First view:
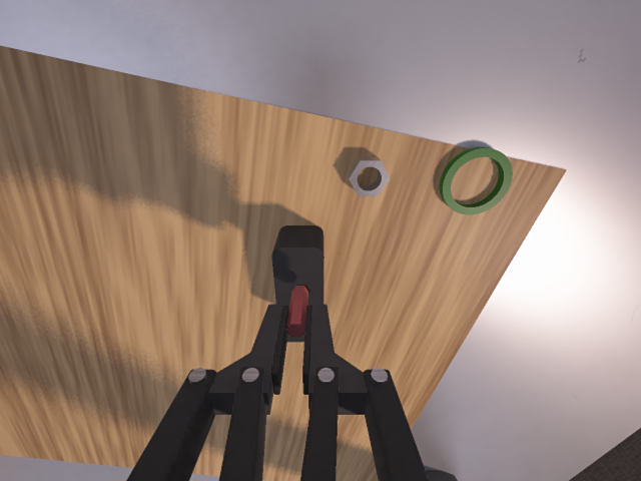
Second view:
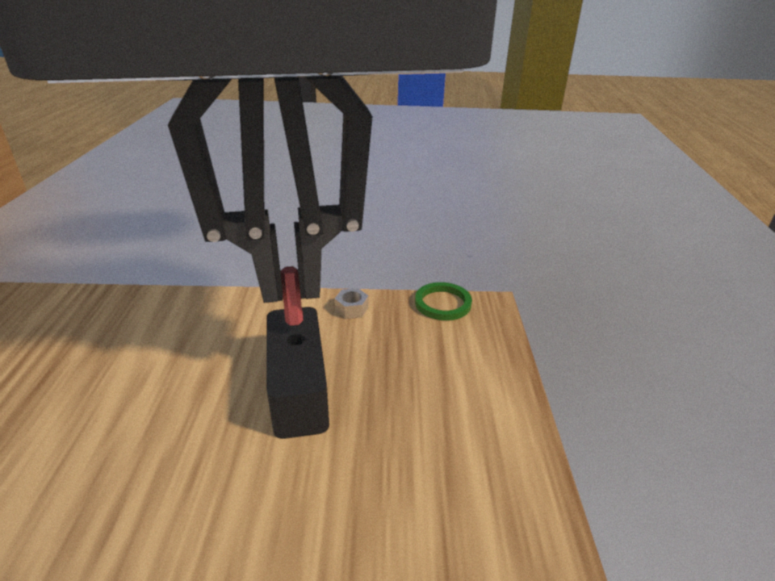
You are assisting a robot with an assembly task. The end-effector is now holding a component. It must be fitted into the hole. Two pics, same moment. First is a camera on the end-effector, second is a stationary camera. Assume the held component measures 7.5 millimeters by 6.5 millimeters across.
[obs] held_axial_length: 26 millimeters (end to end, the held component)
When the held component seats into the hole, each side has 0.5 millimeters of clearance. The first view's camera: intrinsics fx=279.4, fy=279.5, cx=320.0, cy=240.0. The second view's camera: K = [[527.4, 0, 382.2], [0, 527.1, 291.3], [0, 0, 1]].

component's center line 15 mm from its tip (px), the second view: (291, 291)
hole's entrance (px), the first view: (301, 291)
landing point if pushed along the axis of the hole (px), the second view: (295, 332)
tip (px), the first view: (300, 291)
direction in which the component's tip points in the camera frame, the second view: [0.00, 0.86, 0.51]

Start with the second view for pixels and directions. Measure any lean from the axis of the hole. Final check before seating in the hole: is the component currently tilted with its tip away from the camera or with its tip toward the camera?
It is tilted with its tip 4° toward the camera.
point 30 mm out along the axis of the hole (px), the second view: (289, 282)
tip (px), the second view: (294, 321)
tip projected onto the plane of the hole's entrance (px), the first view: (301, 283)

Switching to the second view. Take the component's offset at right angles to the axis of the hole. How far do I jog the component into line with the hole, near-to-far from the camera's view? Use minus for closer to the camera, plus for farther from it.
-4.8 mm

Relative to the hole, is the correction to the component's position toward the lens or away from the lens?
Toward the lens
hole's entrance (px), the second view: (295, 339)
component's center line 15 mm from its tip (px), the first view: (298, 312)
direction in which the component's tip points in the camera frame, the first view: [0.00, -0.39, 0.92]
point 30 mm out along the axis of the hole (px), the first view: (296, 339)
